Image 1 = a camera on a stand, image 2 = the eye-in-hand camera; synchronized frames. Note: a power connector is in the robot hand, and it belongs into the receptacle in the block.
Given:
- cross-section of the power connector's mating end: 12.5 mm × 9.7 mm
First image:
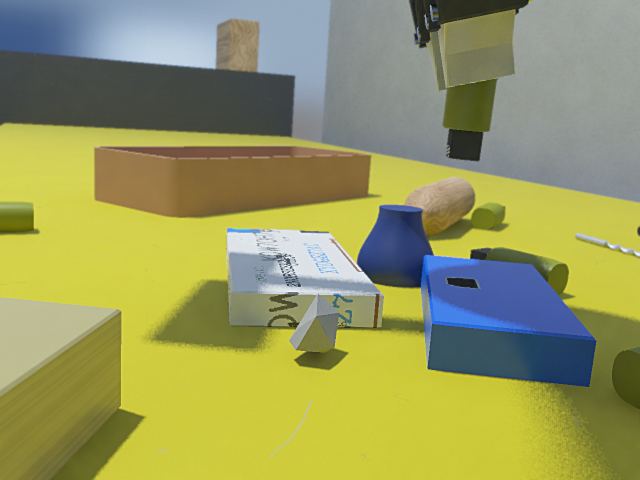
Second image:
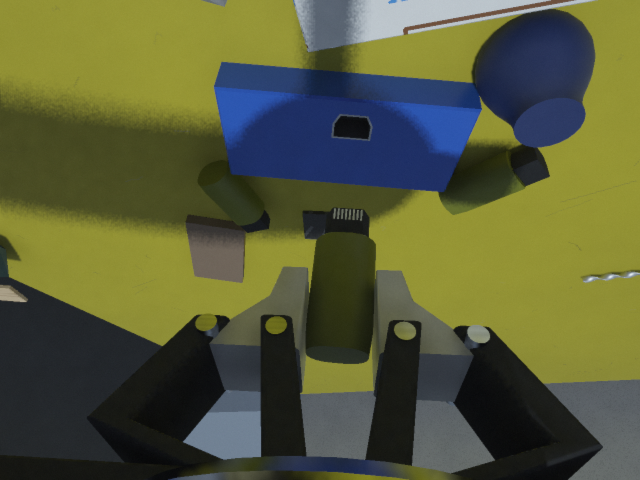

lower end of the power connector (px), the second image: x=348, y=217
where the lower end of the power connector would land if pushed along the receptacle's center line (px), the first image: x=448, y=281
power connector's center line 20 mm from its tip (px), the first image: x=469, y=97
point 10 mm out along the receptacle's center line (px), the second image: x=351, y=148
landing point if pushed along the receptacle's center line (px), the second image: x=352, y=117
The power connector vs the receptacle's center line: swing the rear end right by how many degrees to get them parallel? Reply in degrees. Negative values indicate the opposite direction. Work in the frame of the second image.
1.5
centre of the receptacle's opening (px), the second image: x=352, y=127
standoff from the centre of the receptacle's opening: 42.4 mm
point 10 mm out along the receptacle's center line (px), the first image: x=465, y=254
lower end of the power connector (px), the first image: x=461, y=158
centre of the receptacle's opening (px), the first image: x=462, y=282
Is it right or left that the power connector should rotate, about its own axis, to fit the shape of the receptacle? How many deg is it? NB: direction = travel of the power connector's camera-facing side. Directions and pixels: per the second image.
right, 4.1 degrees
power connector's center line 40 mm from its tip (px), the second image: x=337, y=352
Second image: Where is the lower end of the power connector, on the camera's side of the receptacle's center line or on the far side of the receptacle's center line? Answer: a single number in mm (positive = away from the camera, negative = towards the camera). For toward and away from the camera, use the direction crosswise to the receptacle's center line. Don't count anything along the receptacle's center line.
-4.6
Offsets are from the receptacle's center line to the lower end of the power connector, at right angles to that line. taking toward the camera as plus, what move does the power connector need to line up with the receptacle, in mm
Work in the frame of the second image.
-4.6 mm
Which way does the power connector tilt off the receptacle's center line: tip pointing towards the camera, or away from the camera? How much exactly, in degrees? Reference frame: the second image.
towards, 1.4 degrees
